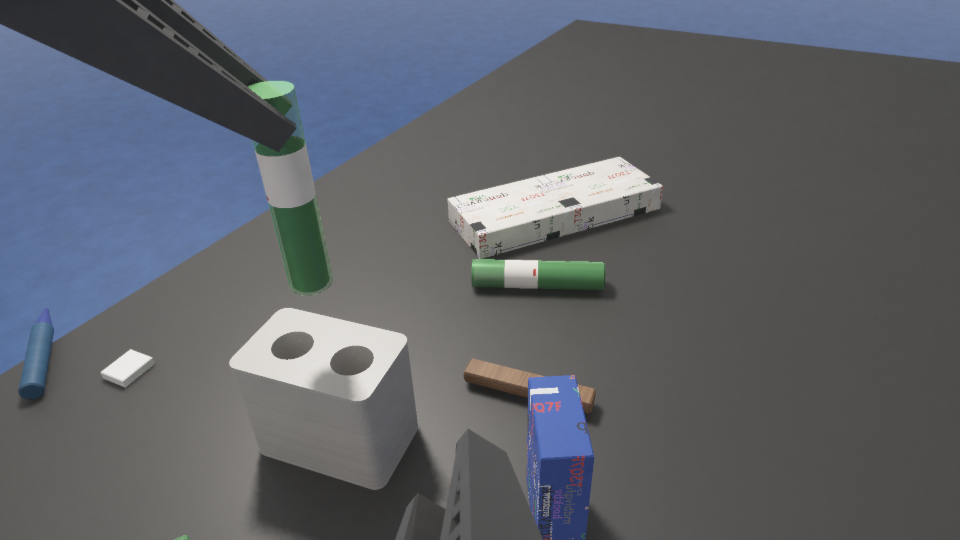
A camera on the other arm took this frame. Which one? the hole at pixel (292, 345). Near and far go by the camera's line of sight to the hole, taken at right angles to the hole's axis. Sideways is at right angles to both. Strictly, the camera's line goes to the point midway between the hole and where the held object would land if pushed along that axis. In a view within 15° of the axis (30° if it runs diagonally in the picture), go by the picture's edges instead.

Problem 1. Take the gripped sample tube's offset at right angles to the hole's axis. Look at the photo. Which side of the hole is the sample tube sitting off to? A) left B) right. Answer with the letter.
B
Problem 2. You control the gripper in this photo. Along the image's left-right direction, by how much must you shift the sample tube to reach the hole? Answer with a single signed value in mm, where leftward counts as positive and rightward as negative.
+15.5 mm
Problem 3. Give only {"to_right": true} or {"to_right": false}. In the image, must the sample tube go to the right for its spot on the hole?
{"to_right": false}
